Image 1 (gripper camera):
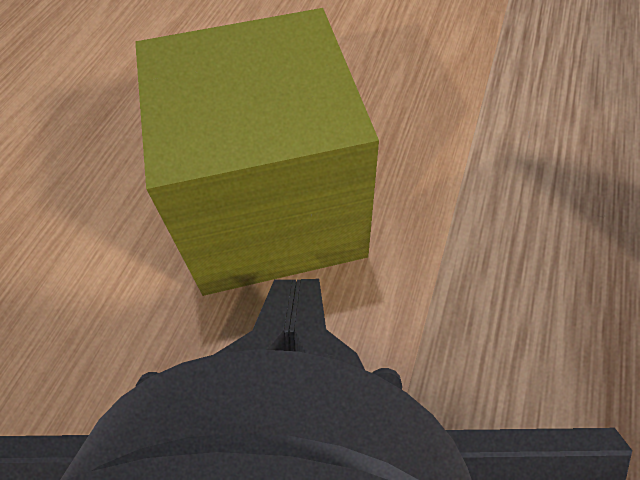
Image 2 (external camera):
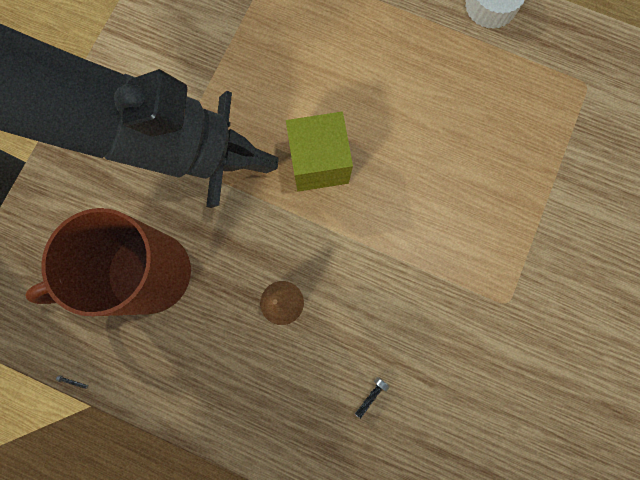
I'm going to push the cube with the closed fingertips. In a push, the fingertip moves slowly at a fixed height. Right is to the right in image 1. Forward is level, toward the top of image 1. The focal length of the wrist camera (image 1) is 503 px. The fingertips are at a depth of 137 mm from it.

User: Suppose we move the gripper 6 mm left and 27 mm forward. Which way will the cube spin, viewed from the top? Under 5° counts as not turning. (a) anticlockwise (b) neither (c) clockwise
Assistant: b
